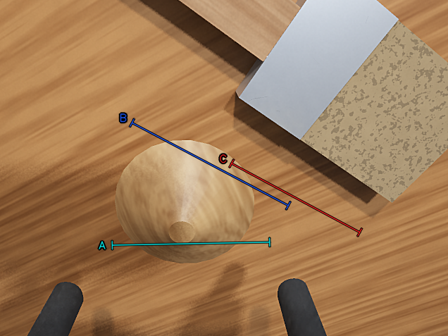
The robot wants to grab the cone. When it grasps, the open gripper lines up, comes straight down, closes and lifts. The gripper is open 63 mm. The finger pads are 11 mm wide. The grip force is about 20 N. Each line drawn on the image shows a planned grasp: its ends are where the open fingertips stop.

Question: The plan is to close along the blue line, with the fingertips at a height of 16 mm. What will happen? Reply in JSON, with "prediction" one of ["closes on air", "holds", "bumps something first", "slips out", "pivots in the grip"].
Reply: {"prediction": "closes on air"}
